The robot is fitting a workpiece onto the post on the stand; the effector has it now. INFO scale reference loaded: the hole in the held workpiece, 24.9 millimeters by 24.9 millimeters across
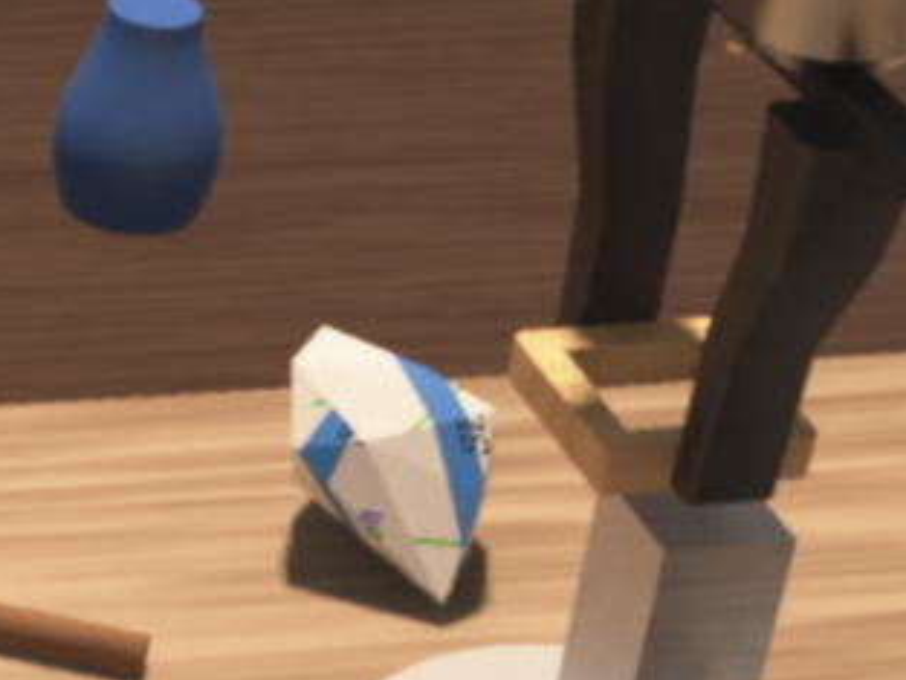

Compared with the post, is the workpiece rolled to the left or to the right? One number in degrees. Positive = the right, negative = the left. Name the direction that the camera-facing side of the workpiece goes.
0

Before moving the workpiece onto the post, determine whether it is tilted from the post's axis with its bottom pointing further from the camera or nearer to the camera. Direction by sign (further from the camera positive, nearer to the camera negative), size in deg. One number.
0

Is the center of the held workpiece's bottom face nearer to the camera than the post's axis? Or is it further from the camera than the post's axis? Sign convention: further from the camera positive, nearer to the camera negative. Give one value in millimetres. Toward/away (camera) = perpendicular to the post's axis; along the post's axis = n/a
1

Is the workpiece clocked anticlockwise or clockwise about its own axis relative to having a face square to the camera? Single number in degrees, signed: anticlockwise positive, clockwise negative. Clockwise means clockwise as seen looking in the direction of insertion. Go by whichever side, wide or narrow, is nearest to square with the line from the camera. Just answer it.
32

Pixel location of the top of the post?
(698, 505)

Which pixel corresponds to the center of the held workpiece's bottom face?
(654, 426)

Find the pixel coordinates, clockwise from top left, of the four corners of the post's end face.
(602, 472), (732, 461), (797, 539), (664, 551)

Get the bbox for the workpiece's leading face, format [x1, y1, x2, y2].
[503, 360, 810, 498]

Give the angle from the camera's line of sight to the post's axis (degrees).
59°

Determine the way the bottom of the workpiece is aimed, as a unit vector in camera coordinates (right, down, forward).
[-0.08, 0.83, 0.55]

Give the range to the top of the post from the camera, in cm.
66.2 cm

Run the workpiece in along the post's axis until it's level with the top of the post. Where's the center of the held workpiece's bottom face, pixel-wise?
(640, 489)
